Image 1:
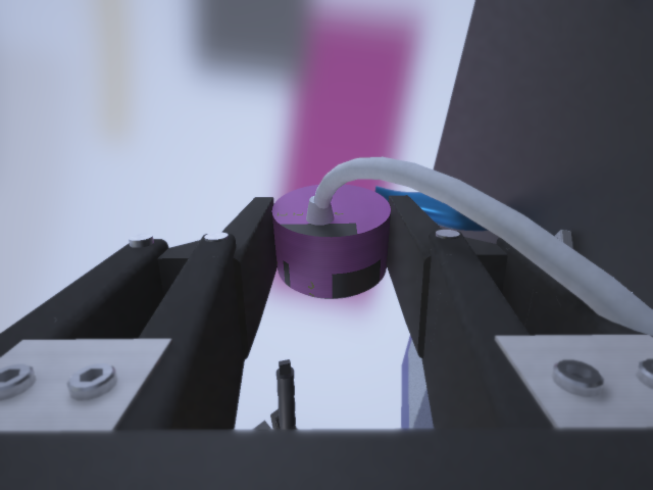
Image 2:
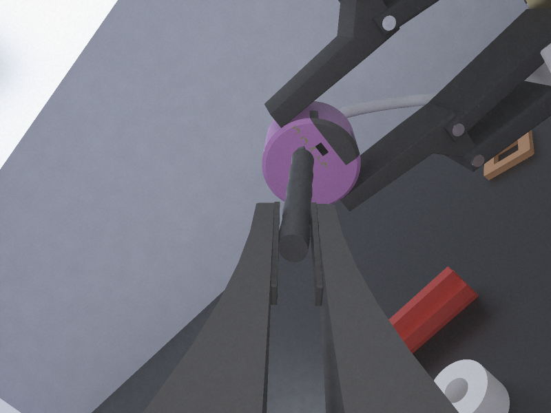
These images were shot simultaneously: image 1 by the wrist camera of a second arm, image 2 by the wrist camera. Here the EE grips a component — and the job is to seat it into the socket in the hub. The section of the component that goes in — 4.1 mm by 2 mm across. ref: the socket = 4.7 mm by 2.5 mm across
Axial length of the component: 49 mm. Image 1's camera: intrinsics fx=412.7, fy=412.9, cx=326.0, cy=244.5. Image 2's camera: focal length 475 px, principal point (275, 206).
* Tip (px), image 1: (284, 362)
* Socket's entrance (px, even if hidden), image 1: (321, 280)
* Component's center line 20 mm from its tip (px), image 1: (286, 398)
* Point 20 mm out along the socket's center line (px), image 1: (323, 328)
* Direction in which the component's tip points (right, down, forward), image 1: [0.02, -0.84, -0.55]
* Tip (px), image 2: (303, 153)
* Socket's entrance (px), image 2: (321, 149)
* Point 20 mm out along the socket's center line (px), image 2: (324, 172)
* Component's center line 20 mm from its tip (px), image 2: (300, 183)
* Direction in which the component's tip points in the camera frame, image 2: [0.09, -0.46, 0.88]
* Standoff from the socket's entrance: 34.0 mm
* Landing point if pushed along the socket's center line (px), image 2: (302, 115)
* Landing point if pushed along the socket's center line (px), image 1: (277, 285)
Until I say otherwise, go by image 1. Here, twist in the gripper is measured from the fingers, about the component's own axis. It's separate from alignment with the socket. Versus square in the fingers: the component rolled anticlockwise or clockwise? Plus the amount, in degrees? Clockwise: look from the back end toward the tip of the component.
23° anticlockwise
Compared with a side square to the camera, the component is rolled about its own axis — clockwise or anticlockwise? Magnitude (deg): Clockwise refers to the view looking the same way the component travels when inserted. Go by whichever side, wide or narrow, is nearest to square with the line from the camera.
Unclear from this view: somewhere between 33° clockwise and 2° clockwise. A closer look or another angle would help.
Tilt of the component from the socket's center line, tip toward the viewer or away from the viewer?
Toward
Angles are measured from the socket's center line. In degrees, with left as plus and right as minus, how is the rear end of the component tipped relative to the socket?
+2°
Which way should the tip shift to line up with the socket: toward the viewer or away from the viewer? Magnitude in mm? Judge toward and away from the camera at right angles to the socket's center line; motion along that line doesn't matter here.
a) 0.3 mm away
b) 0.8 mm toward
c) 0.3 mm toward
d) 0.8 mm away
d
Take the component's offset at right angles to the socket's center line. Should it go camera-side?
No.
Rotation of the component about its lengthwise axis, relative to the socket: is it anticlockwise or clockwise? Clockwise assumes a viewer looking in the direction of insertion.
Clockwise
